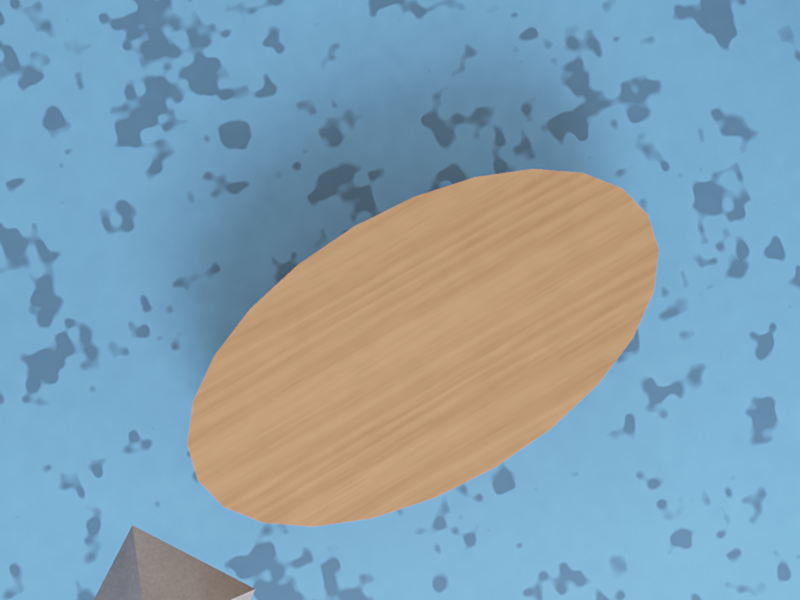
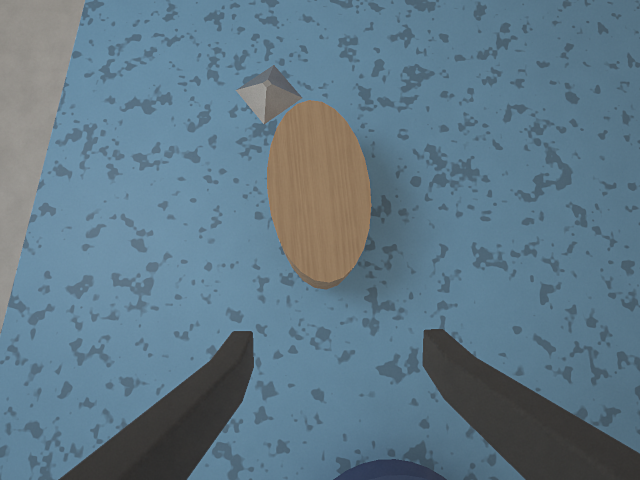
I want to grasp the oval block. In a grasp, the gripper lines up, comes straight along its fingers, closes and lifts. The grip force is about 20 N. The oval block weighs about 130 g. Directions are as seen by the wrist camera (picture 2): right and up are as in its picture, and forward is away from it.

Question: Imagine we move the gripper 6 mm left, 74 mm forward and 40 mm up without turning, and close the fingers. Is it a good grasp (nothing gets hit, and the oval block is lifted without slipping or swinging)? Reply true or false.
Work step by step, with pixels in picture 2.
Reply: Open fingertips: (265, 243) and (377, 243)
Their height above the table: 34 mm
Way in: clear.
The fingers overlap it by 13 mm from their tips.
Width at the pads: 51 mm
Once gripped, the pads press on it about 15° from head-on.
Weight: about 130 g
Center of mass: (318, 198)
The pads can hold that.
Answer: true
